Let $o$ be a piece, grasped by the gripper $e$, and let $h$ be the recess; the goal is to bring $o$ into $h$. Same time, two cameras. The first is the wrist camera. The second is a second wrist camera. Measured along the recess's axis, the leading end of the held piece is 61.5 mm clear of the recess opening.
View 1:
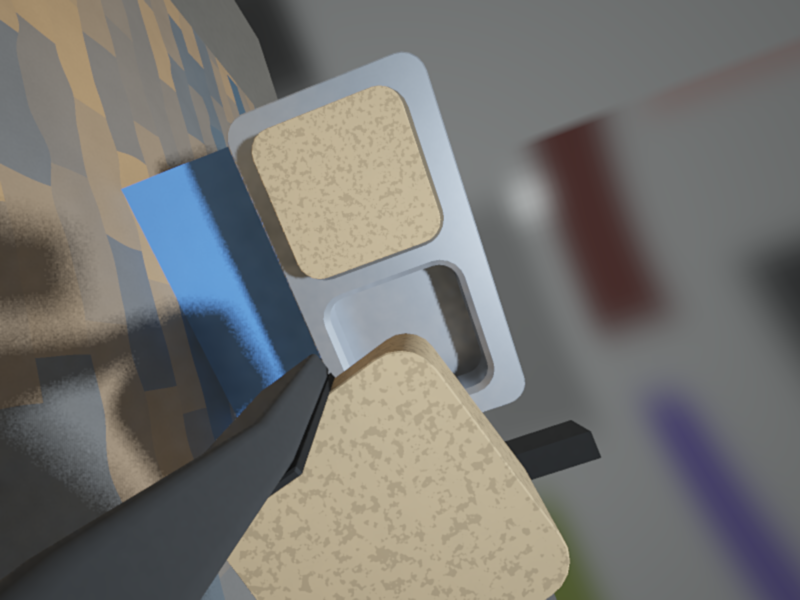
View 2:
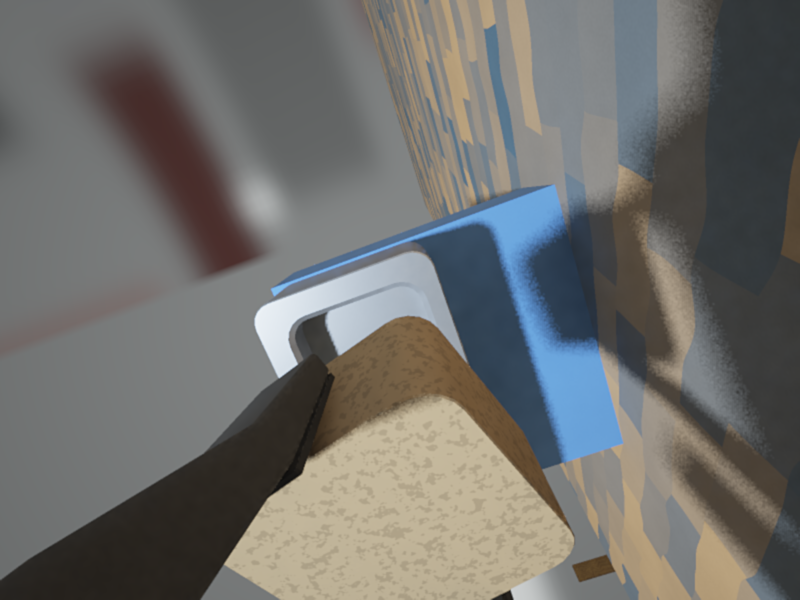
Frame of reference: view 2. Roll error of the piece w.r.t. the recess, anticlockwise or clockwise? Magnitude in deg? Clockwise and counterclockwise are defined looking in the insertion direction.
Anticlockwise, 17°
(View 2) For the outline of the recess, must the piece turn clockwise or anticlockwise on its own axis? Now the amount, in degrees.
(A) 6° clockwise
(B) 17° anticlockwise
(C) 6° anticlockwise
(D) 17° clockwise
D
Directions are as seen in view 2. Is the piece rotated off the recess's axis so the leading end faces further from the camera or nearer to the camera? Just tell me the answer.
Nearer
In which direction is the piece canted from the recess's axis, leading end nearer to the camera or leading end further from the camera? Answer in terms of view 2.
Nearer
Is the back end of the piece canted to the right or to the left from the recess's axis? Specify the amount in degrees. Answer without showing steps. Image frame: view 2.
Right, 5°
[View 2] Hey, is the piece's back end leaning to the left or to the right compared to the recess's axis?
Right
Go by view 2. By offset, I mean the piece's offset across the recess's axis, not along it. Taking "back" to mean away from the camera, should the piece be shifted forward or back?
back
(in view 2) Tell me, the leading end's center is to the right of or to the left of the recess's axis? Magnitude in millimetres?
Right, 6.0 mm
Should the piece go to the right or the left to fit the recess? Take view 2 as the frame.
It should go to the left.
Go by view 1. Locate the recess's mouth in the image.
[410, 345]
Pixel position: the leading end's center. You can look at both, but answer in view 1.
[391, 470]
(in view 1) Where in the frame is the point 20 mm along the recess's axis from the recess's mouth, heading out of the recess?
[413, 366]
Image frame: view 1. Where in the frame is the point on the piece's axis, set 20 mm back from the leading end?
[382, 521]
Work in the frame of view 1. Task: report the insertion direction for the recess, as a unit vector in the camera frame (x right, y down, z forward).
[-0.01, -0.23, 0.97]
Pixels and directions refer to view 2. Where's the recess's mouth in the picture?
[374, 365]
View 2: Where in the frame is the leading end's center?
[391, 441]
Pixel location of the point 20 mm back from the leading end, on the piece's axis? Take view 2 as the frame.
[397, 523]
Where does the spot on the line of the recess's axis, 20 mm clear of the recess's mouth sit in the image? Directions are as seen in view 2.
[371, 389]
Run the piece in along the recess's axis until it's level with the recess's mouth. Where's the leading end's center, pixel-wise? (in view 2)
[392, 345]
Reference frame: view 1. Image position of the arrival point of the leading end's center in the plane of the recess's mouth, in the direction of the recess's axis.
[392, 364]
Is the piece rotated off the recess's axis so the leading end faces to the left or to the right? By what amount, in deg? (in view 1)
Right, 3°
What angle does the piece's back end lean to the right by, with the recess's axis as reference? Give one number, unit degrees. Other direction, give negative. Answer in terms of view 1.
-3
